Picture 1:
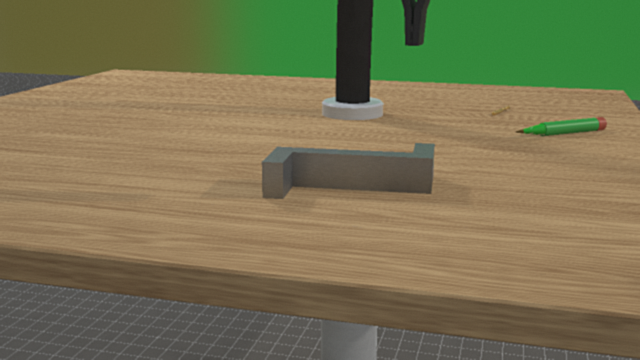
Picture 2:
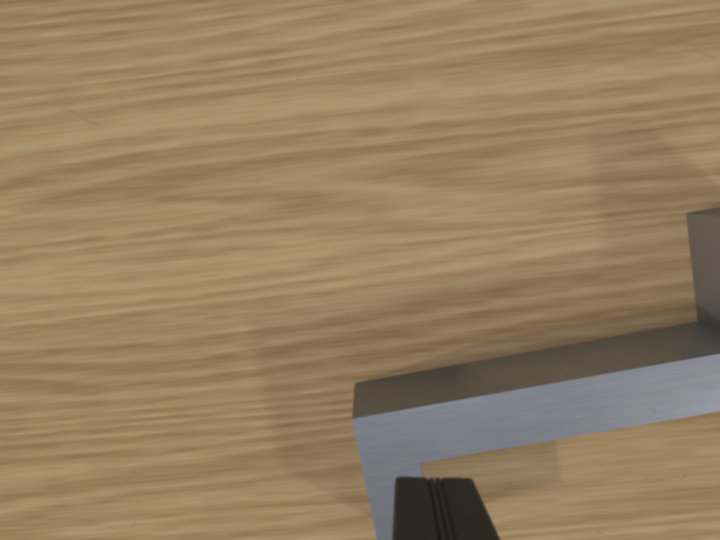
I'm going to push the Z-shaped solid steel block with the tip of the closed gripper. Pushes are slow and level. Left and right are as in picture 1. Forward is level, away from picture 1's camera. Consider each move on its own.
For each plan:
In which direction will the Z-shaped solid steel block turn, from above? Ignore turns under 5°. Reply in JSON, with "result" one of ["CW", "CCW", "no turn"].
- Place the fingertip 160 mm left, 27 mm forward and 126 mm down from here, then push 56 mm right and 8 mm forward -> {"result": "no turn"}
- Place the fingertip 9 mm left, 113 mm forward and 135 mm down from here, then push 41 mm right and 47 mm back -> {"result": "CW"}
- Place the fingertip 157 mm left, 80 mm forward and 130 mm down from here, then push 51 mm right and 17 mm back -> {"result": "no turn"}
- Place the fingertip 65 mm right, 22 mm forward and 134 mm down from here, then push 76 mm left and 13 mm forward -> {"result": "no turn"}
